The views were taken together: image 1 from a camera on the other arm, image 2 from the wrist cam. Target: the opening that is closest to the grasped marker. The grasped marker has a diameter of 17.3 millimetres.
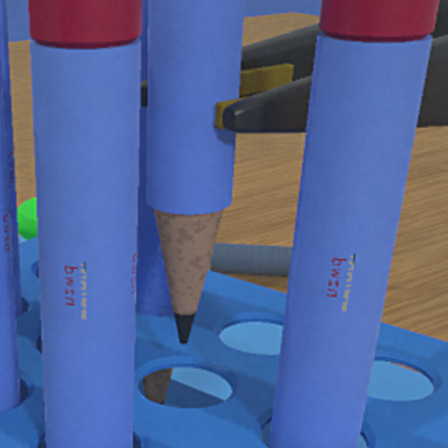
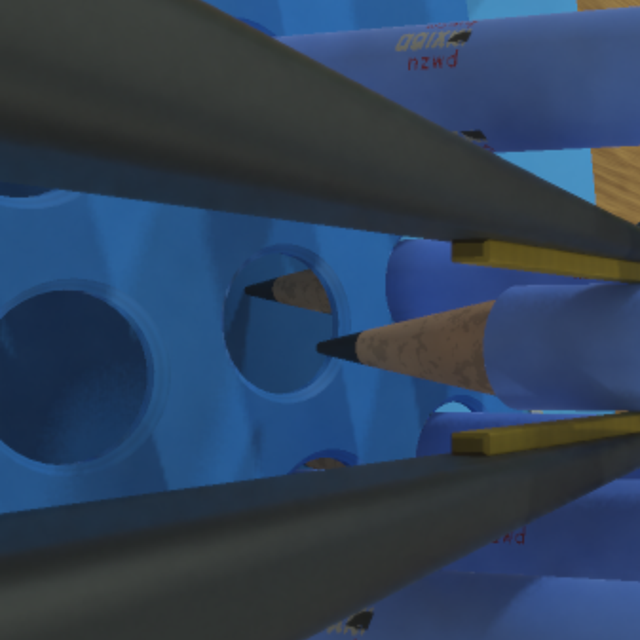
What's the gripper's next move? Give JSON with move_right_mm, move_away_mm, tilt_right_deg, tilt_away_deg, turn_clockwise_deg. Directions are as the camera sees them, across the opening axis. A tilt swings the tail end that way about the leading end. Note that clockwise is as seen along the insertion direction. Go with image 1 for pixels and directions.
{"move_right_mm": 0.8, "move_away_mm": -4.2, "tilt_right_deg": 1, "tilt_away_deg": 1, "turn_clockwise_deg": 0}
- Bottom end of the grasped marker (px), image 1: (183, 342)
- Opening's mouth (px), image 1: (185, 380)
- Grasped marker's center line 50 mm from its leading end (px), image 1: (192, 113)
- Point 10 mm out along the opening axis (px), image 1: (187, 340)
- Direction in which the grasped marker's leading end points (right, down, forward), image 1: [0.03, 0.85, 0.52]
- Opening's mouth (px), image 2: (290, 323)
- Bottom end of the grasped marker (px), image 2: (320, 347)
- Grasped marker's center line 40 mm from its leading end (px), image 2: (568, 347)
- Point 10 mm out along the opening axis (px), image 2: (347, 323)
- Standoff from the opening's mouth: 7.4 mm
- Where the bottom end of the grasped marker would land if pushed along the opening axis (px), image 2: (278, 347)
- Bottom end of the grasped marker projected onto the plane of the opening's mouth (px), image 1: (182, 371)
